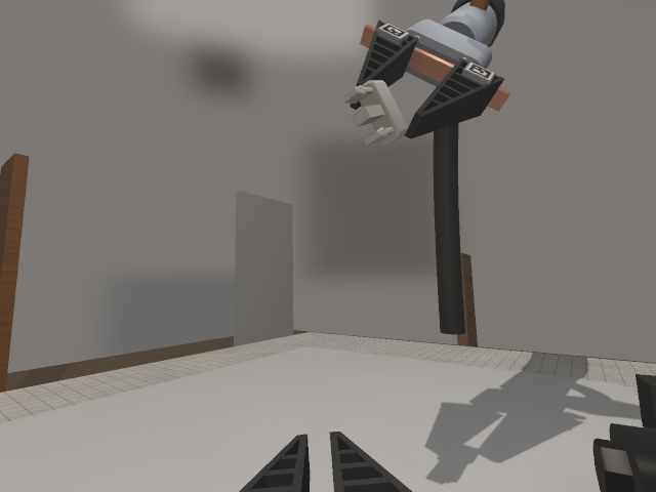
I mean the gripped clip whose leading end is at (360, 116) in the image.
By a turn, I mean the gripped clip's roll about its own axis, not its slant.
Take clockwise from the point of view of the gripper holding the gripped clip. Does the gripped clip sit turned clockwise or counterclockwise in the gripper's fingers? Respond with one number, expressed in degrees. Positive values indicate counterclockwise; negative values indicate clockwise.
32
